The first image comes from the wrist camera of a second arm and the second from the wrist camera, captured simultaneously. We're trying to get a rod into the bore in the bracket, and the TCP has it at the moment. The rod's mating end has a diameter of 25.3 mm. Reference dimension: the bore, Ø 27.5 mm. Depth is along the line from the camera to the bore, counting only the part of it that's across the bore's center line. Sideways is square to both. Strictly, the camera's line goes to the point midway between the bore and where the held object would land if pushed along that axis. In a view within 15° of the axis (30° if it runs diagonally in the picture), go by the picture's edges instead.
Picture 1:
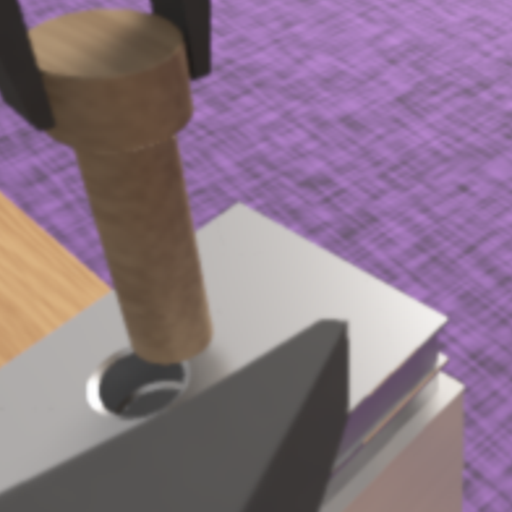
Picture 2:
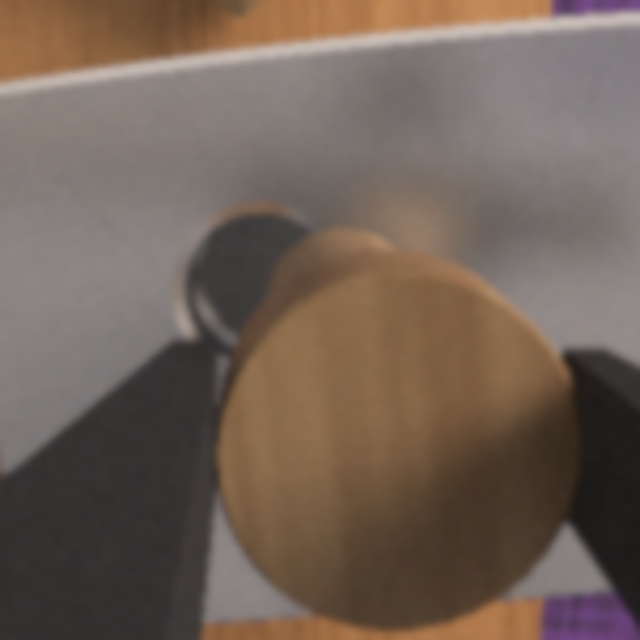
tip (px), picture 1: (173, 339)
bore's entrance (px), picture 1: (139, 379)
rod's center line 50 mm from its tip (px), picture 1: (141, 206)
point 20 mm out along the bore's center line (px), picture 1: (119, 337)
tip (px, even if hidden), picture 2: (341, 302)
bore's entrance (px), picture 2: (260, 291)
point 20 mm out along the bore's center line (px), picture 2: (246, 309)
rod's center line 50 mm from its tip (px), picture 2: (364, 362)
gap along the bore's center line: 7.6 mm
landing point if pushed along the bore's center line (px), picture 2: (343, 295)
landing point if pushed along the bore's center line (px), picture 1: (179, 355)
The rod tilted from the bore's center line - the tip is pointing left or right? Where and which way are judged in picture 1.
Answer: left
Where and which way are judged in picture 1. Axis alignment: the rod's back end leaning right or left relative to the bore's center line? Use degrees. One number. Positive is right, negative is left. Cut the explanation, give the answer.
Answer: +6
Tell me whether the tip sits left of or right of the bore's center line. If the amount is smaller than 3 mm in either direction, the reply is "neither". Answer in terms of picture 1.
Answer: right
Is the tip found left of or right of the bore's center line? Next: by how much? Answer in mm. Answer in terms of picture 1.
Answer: right, 14.1 mm
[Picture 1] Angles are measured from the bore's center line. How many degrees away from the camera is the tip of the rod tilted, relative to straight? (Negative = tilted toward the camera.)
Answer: -2°
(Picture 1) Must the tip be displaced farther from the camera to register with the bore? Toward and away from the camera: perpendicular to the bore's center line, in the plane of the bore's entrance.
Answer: no
